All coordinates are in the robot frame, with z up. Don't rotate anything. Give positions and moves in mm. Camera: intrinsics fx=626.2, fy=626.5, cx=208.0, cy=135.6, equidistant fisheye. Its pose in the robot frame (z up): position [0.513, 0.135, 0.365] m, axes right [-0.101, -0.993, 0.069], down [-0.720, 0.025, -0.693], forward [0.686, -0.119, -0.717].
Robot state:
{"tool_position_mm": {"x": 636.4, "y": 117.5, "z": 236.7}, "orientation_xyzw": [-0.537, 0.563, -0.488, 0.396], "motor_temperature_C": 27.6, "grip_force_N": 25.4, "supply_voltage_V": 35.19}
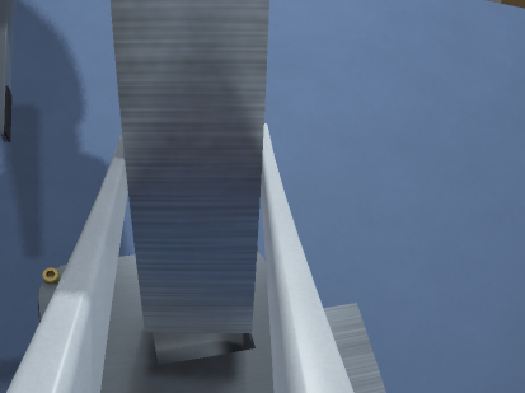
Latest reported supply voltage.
35.19 V
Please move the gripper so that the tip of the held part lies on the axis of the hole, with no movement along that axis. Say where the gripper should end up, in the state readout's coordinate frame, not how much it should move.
{"x": 637.1, "y": 117.2, "z": 236.7}
